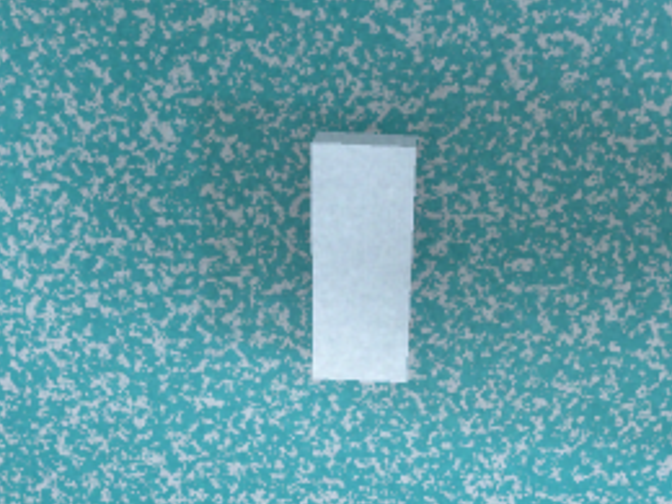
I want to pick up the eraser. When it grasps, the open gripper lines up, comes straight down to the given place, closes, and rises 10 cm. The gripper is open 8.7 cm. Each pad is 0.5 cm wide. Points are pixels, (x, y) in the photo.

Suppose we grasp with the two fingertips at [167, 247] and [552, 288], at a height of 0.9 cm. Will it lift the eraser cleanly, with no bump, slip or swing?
Yes.
